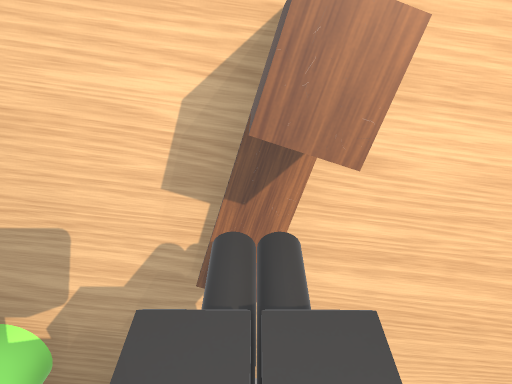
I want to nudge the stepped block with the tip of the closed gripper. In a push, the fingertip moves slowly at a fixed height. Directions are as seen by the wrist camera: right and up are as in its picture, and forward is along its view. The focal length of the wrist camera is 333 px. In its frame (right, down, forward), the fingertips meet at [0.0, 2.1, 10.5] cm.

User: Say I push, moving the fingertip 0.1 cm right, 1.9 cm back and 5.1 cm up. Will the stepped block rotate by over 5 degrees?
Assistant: Yes.

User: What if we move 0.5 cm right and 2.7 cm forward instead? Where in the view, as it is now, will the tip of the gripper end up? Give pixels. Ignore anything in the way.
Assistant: [270, 244]

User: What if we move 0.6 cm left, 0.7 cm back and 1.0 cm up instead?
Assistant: [237, 227]

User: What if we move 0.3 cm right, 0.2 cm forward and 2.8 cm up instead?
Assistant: [265, 170]
